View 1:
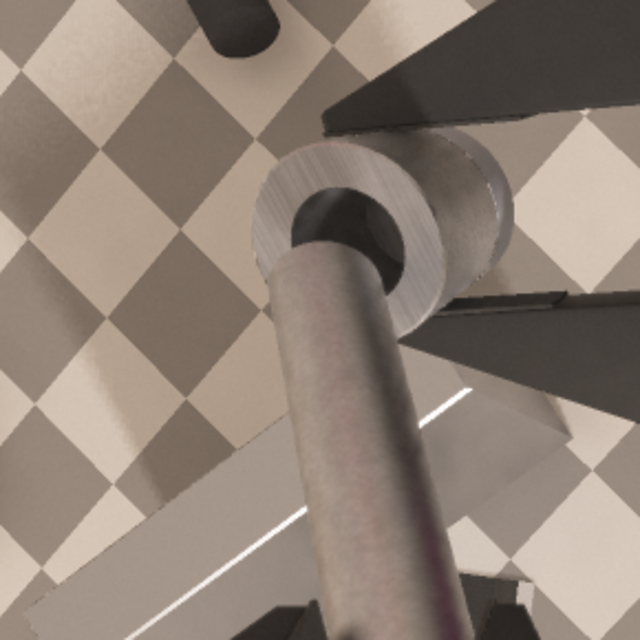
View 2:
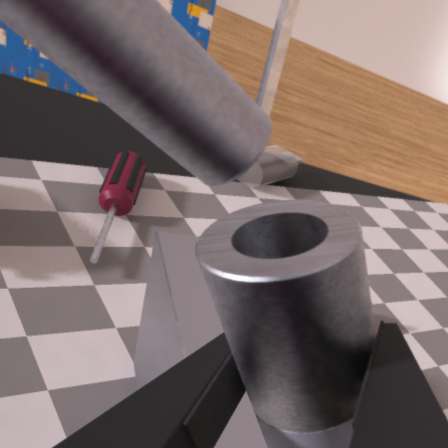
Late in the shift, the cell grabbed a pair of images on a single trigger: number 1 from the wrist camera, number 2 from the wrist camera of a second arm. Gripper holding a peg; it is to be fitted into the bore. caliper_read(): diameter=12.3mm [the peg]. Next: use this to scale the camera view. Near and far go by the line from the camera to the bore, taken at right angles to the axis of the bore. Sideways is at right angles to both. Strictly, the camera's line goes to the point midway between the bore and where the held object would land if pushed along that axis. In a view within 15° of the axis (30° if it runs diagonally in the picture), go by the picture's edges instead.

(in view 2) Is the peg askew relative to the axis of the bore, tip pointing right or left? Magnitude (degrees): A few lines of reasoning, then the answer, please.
Tip at x=240, y=153
10 mm back along its center line: x=173, y=91
If it were straight, that would be at x=218, y=71
The difference has a component of 50.0 px left
At about 9.15 px/mm, that's 50.0 / 9.15 = 5.5 mm
Its back end leans asin(5.5 / 10) = 33° that way, so its tip points right
So: 33 degrees right
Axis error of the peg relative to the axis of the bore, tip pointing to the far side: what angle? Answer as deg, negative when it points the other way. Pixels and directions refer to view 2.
6
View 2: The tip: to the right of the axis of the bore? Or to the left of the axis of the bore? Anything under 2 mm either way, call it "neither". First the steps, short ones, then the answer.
Tip at x=240, y=153, bore at x=280, y=234
Gap along the axis ≈ 12.4 mm
Pushed straight in, it lands at x=262, y=236
Its miss has a component of 18.0 px left
Scale that way ≈ 7.1 px/mm
Offset = 18.0 / 7.1 = 2.5 mm
So: left
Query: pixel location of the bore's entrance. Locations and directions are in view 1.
x=348, y=247
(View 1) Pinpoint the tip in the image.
x=325, y=285
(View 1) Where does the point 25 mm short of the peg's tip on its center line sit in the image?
x=357, y=431
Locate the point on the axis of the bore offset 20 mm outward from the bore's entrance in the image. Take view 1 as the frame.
x=289, y=274
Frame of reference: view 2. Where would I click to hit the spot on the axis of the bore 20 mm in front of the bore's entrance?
x=246, y=91
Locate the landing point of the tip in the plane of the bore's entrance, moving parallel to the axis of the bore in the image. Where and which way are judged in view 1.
x=359, y=268
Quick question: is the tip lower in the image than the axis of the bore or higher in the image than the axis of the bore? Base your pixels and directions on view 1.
lower
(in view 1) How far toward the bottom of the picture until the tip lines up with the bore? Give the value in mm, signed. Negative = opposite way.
-2.6
